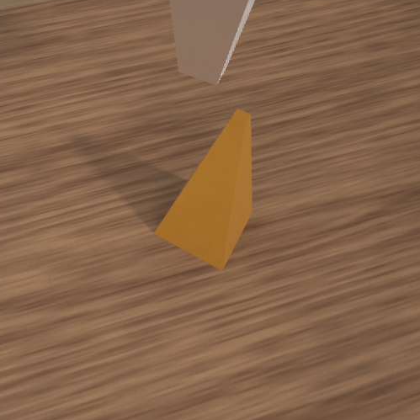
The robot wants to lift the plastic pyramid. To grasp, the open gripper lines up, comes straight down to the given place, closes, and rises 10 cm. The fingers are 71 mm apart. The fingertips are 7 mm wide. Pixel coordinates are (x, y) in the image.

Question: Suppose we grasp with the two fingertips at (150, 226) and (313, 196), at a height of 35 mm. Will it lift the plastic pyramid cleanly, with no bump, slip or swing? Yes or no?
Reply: No
